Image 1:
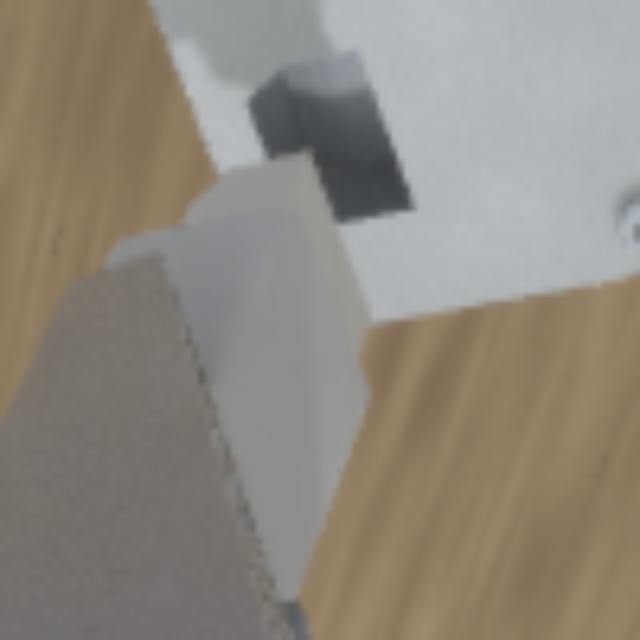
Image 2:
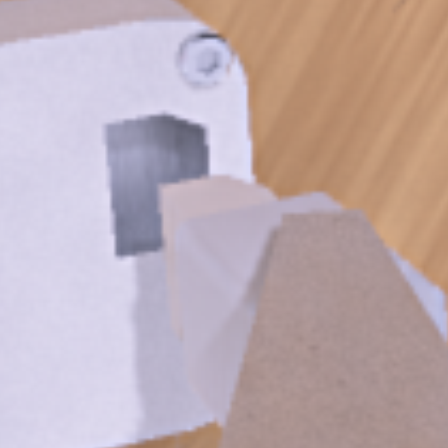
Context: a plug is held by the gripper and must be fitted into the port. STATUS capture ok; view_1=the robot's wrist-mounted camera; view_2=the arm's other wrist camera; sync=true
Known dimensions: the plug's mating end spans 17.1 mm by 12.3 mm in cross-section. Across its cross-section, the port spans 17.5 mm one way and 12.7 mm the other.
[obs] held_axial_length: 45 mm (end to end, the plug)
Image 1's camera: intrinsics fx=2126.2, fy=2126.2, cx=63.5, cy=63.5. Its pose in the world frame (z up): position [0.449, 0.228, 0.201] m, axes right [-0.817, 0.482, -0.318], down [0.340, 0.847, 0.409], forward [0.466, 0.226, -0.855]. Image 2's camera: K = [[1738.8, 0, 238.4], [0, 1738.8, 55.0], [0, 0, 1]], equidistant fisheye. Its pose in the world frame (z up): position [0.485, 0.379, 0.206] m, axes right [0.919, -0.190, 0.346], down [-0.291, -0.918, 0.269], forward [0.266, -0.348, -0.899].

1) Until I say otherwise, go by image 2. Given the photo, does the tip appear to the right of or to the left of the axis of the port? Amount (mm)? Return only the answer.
left, 0.2 mm

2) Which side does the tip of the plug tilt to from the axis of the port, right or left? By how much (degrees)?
0°

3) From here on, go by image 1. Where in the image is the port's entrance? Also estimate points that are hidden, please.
(325, 143)

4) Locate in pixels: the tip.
(277, 247)

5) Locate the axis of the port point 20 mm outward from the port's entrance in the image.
(278, 242)

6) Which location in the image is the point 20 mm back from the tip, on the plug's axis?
(219, 367)

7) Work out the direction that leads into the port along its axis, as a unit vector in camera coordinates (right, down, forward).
[0.32, -0.41, 0.86]

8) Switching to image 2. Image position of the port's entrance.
(160, 182)

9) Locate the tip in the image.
(216, 246)

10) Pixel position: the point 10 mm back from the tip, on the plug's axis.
(249, 281)

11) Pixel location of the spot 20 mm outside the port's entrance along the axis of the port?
(215, 243)

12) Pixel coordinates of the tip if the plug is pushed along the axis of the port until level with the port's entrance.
(158, 183)

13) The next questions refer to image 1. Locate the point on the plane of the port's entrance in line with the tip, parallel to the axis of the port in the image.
(327, 143)
